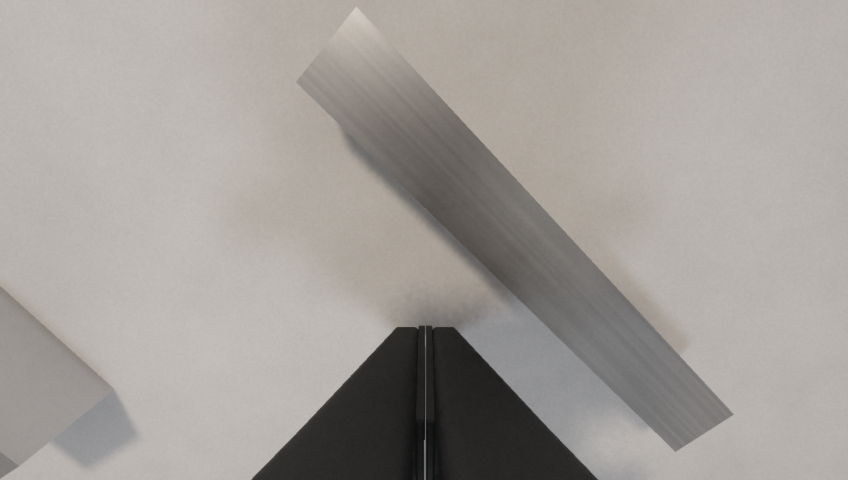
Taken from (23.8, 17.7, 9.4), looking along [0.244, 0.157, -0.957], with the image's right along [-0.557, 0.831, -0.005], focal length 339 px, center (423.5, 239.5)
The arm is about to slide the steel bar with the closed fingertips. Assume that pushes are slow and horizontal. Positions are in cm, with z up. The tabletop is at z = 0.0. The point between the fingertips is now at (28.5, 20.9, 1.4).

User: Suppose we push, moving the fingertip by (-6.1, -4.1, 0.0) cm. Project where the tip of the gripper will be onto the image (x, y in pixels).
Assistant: (424, 53)

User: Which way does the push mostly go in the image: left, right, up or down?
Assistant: up

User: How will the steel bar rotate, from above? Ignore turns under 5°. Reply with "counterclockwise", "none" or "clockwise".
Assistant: clockwise
